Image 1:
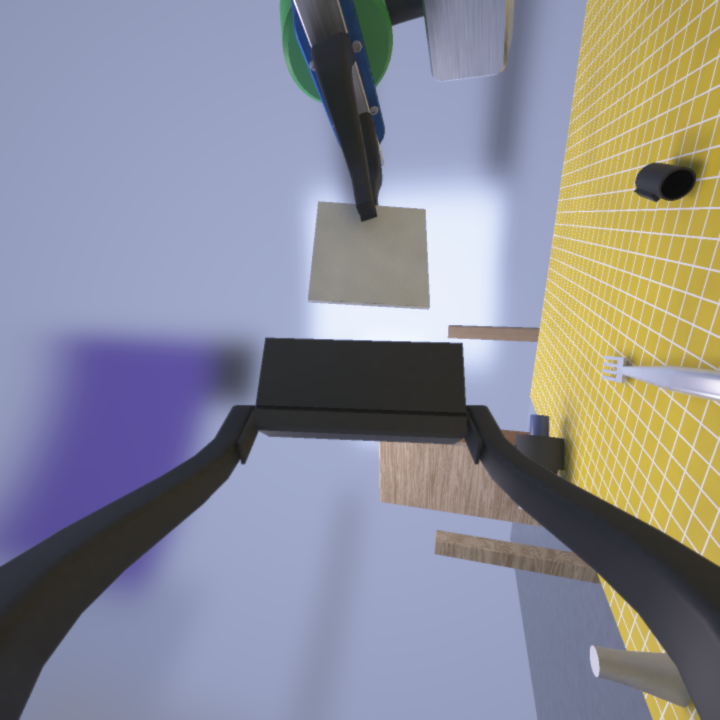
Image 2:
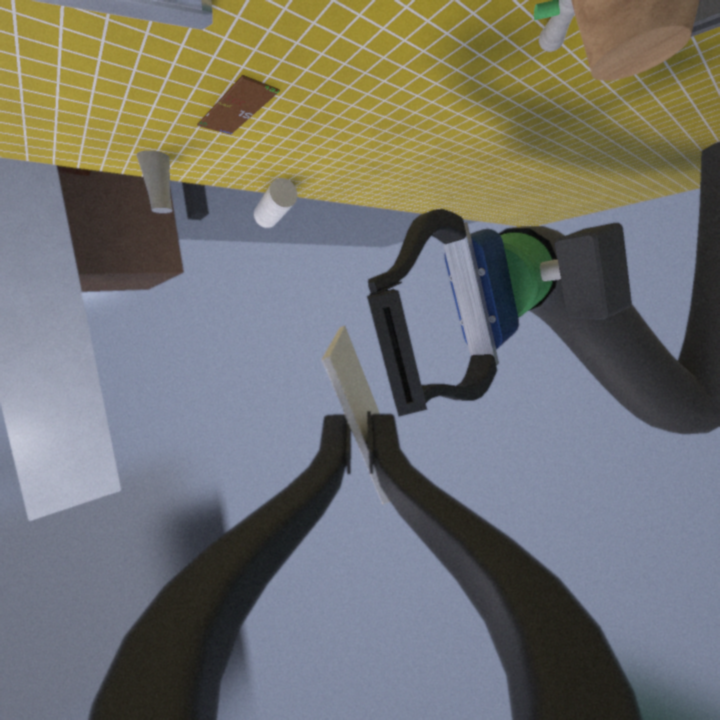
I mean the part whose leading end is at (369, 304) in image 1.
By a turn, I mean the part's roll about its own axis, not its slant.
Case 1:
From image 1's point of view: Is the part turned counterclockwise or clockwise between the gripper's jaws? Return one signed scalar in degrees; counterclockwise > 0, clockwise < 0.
-20
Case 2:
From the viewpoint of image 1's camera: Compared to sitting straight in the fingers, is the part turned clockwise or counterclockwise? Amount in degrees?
clockwise, 20°
